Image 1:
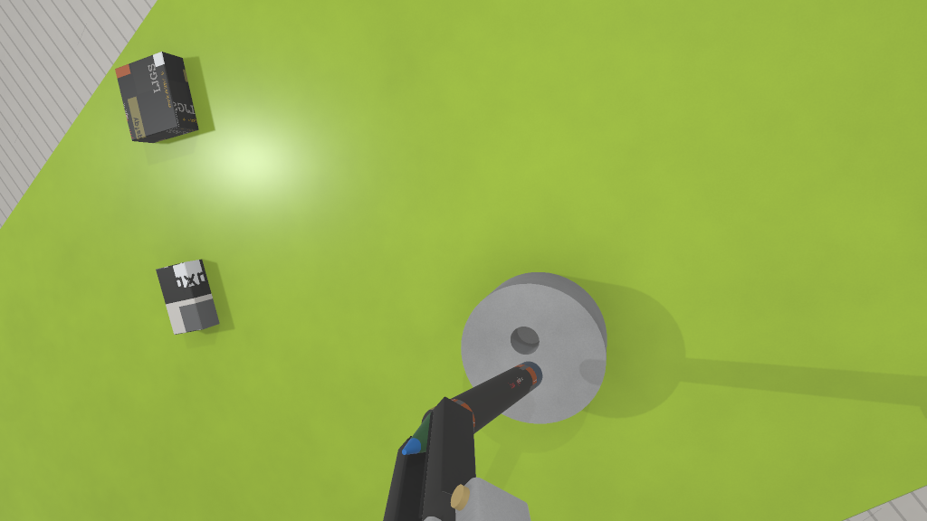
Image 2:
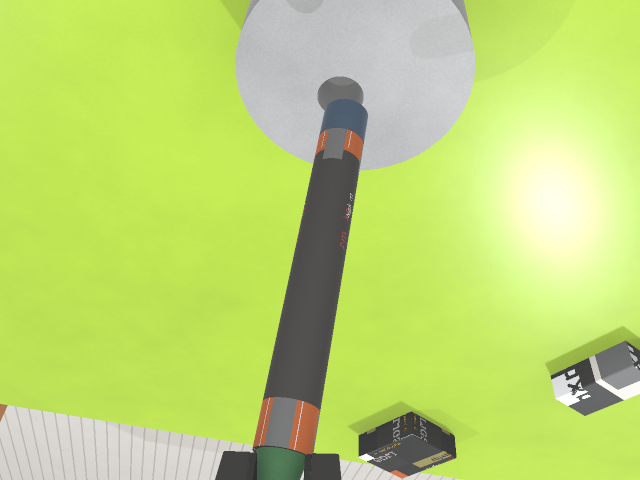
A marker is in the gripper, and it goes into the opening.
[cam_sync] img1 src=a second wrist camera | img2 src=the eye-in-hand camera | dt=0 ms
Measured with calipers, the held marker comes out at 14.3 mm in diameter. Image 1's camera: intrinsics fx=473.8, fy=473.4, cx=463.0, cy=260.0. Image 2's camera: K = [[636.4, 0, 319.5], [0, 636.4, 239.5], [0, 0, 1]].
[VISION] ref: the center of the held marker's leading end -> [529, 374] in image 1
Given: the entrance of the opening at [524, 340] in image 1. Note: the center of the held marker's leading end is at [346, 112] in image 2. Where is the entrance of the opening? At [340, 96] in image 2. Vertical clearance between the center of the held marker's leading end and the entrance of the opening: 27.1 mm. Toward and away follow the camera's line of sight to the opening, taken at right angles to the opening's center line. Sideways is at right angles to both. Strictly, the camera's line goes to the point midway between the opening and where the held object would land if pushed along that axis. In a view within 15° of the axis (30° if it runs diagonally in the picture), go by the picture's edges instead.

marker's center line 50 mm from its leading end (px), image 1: [500, 392]
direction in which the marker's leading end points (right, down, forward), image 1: [0.39, 0.06, 0.92]
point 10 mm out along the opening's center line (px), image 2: [339, 112]
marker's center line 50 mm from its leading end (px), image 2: [322, 241]
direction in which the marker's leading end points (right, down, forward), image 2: [0.16, -0.83, 0.53]
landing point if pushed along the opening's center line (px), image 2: [349, 68]
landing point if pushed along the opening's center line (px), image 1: [537, 357]
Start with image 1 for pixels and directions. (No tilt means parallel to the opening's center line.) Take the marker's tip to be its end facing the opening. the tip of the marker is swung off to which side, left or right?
right
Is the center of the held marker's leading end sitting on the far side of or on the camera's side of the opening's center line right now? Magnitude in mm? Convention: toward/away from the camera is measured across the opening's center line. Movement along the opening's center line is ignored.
far side, 5.5 mm
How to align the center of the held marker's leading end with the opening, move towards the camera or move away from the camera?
towards
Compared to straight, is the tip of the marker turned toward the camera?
No
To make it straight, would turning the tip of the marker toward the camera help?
Yes
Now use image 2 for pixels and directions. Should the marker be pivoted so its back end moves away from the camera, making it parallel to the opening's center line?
no
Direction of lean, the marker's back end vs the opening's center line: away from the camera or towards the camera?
away
